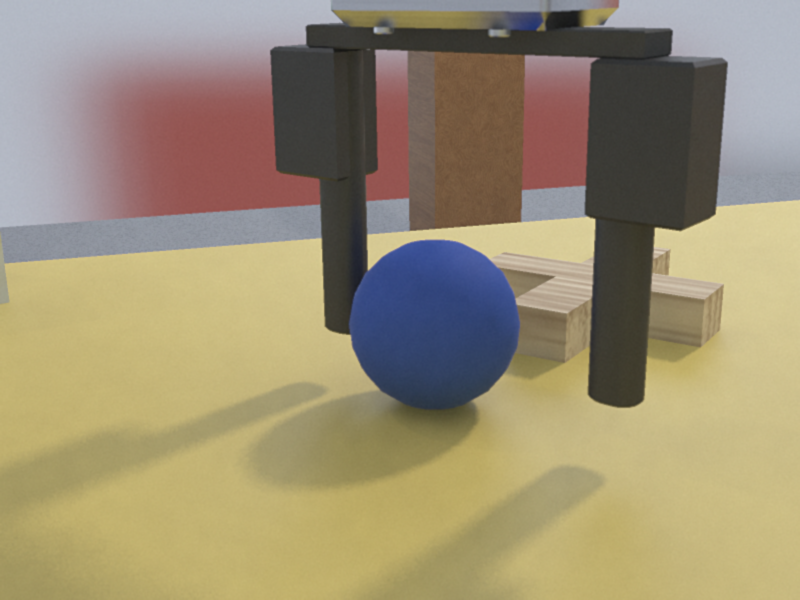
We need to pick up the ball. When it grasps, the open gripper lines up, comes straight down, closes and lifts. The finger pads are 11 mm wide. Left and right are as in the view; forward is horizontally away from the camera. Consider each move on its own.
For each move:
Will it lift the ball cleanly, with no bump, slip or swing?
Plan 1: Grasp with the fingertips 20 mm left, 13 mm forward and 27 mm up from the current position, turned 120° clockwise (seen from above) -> No.
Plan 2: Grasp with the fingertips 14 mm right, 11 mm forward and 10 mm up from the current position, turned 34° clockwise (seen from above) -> No.
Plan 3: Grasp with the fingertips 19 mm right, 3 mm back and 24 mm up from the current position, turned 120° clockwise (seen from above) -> No.
